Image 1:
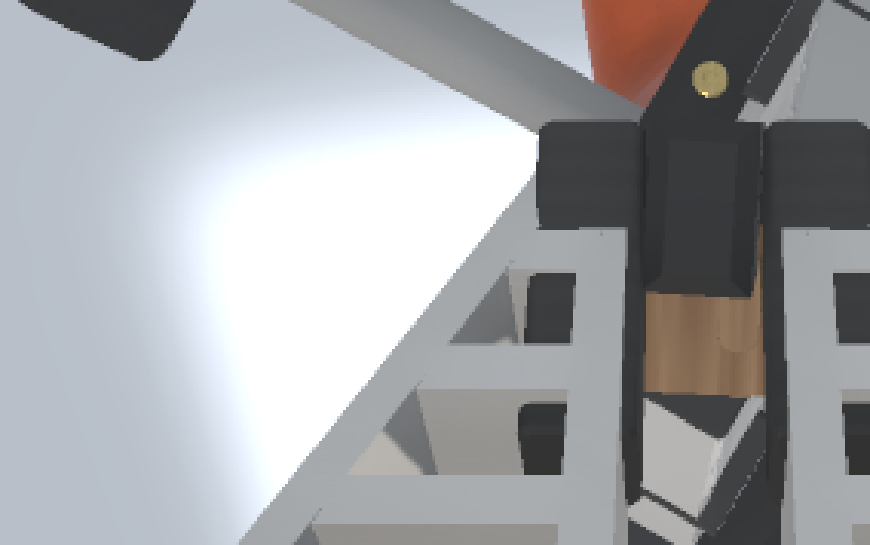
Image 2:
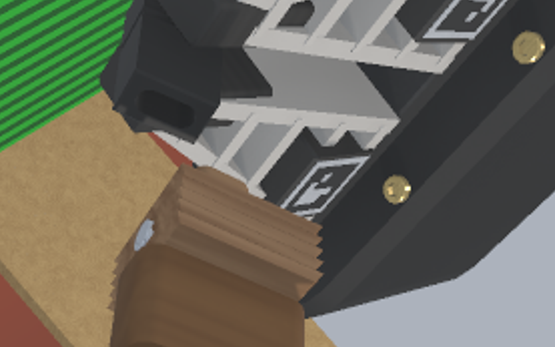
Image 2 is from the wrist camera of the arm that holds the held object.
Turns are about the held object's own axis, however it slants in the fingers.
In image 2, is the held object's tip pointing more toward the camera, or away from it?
away
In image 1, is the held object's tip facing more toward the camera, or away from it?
toward
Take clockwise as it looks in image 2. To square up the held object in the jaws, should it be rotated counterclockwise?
yes
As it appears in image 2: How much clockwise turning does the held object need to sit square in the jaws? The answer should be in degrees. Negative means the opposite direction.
-28
